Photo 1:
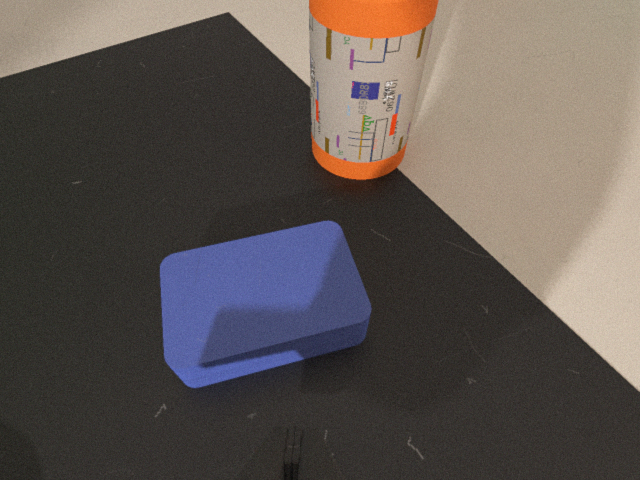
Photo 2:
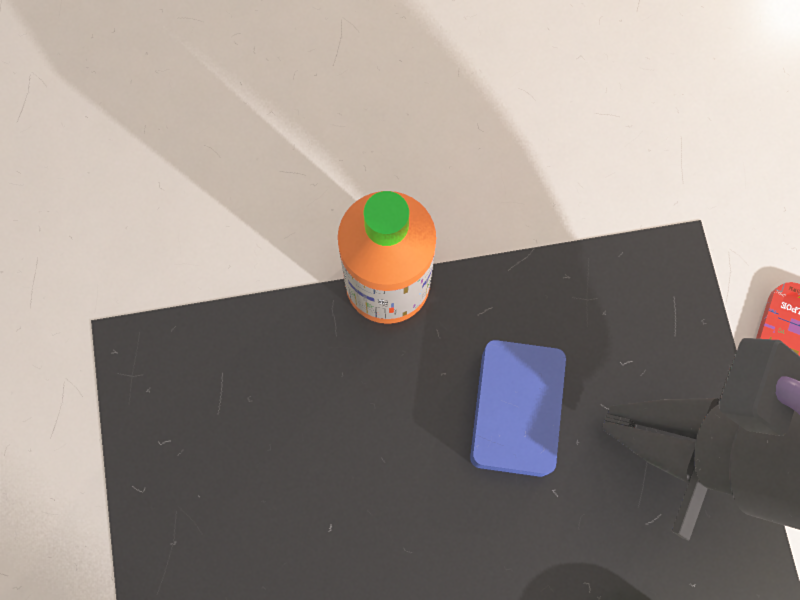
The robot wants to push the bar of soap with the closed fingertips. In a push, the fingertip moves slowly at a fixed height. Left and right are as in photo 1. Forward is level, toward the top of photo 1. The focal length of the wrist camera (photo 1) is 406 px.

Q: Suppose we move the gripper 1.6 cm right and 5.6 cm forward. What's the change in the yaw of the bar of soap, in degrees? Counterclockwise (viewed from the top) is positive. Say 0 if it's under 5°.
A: 20
